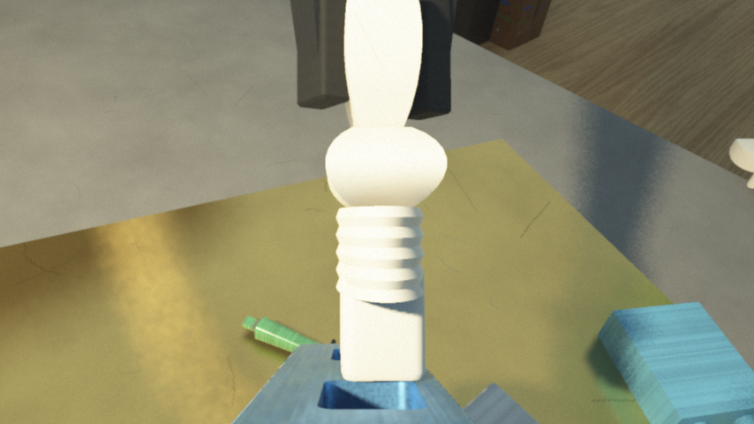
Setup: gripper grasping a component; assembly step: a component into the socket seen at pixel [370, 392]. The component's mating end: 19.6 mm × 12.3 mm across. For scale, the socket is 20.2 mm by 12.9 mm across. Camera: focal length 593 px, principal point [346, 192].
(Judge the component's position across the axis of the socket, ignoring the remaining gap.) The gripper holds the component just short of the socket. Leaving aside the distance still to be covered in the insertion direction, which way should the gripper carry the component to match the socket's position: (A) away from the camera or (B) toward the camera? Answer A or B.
B

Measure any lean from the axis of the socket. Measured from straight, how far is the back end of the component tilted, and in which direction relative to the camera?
6°, toward the camera

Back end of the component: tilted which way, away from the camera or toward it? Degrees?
Toward the camera, 6°

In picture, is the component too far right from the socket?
Yes

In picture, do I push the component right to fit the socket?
No

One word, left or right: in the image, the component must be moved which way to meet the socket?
left
